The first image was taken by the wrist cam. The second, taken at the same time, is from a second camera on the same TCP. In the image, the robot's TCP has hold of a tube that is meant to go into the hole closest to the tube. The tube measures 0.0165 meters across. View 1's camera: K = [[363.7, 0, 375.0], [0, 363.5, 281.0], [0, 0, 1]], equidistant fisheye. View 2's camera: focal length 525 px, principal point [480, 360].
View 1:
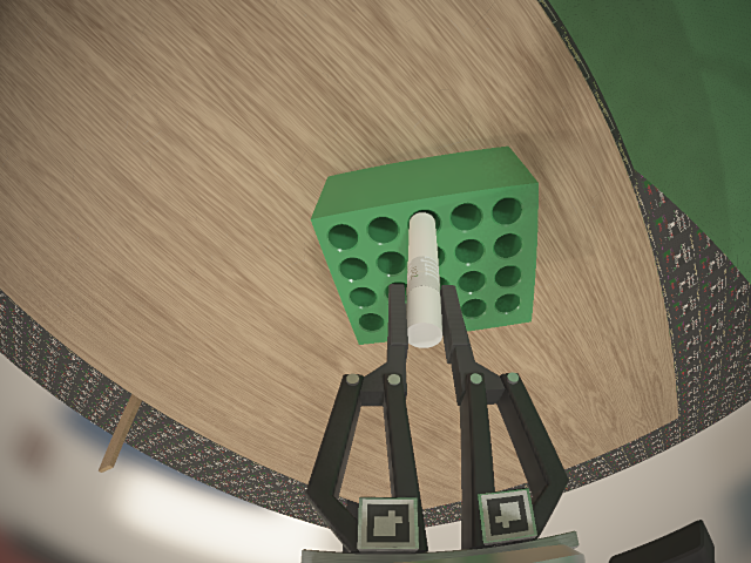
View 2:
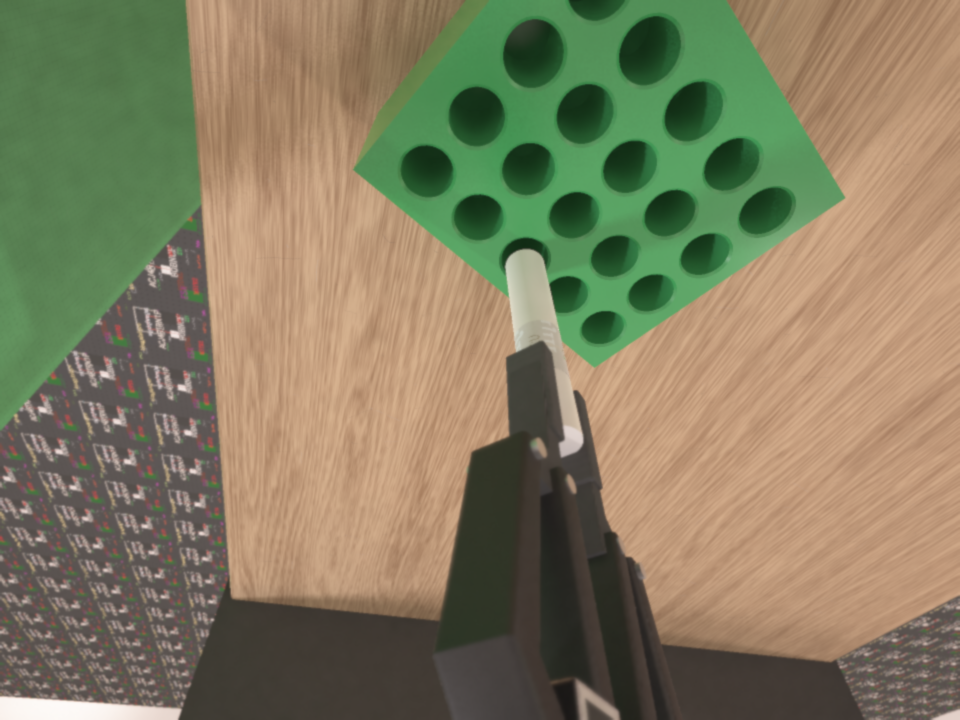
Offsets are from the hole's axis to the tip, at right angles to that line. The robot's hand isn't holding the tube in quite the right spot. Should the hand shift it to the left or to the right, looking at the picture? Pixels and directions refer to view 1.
It should shift it to the right.

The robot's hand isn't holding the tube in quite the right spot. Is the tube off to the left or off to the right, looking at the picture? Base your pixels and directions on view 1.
It's off to the left.

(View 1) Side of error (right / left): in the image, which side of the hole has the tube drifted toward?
Left

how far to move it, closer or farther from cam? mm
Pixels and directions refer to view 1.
farther, 1 mm

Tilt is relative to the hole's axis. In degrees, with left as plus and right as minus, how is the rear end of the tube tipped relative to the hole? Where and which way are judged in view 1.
+3°

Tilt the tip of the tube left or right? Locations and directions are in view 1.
Left
